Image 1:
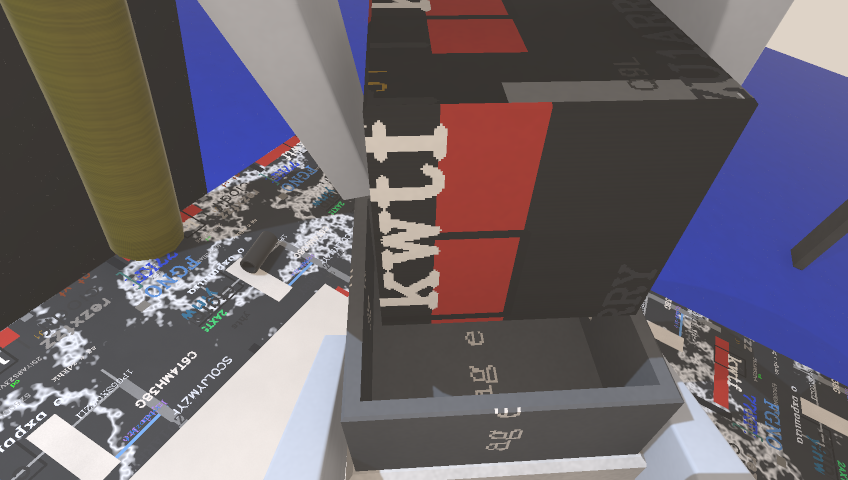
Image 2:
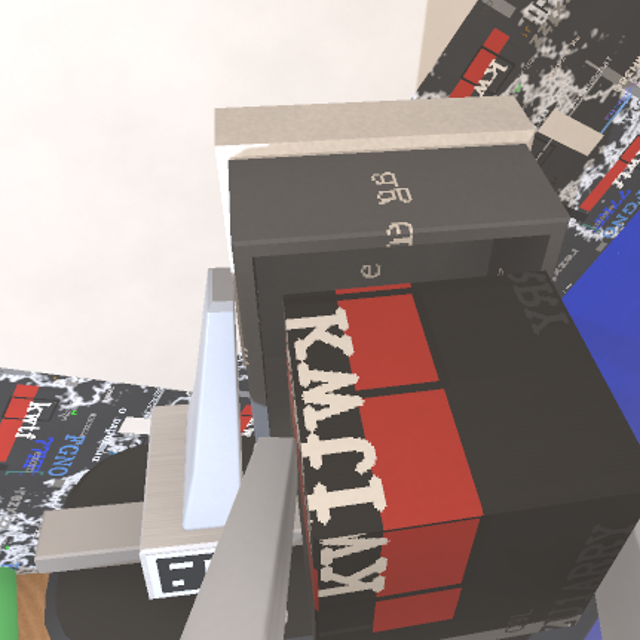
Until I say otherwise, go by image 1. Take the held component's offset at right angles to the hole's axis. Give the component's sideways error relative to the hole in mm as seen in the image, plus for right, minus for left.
-0.8 mm
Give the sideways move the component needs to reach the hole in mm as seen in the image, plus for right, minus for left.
+0.8 mm
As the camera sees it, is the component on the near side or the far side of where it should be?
the far side
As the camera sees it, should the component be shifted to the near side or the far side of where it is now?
the near side
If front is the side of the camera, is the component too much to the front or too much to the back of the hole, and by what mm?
Too much to the back, 2.9 mm.
